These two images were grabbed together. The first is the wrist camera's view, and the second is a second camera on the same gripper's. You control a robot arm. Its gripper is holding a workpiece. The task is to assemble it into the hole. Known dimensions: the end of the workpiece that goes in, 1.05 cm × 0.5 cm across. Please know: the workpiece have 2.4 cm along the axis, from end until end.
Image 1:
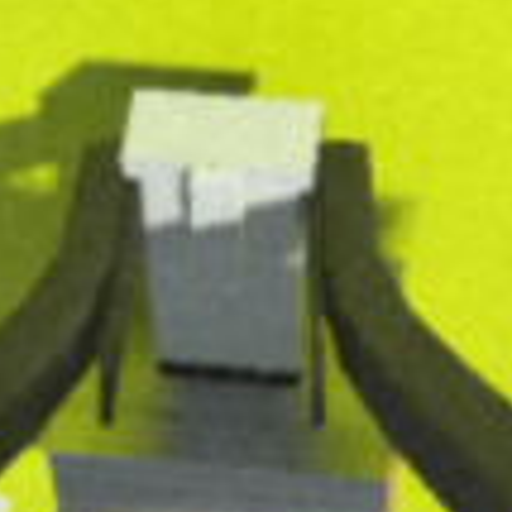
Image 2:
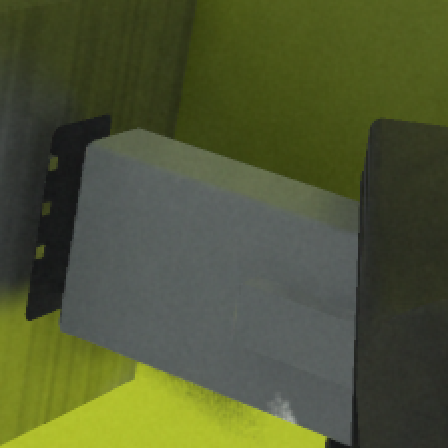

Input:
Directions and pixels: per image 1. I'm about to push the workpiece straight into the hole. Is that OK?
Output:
Yes. It's lined up and straight, so guide it straight in.

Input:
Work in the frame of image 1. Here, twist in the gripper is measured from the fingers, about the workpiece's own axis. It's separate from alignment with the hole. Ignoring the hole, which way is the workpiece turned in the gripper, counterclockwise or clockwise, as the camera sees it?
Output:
It's turned clockwise in the gripper.

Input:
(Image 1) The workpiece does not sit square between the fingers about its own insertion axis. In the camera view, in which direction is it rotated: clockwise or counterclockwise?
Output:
Clockwise

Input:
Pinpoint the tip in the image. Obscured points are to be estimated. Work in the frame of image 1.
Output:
(232, 338)

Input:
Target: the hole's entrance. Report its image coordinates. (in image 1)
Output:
(232, 352)

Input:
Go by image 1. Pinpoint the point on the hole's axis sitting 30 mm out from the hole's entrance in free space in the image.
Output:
(218, 90)

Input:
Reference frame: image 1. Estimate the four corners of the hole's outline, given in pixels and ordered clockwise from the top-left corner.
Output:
(164, 316), (308, 328), (301, 389), (154, 376)

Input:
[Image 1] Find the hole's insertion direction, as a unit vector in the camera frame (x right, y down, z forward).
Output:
[0.01, 0.65, 0.76]

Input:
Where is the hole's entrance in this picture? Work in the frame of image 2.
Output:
(68, 216)

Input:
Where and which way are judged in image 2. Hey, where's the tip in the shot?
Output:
(96, 227)

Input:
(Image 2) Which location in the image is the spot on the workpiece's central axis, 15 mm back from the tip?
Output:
(342, 317)

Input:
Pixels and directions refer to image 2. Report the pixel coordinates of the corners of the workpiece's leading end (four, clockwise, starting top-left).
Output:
(83, 141), (138, 125), (109, 308), (53, 332)

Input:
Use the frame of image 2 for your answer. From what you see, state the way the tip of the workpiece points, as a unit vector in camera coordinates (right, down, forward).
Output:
[-0.88, -0.24, 0.42]

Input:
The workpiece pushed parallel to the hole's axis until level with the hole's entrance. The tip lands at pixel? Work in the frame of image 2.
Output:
(69, 217)

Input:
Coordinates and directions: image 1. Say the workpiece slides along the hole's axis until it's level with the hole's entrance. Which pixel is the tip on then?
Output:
(233, 351)
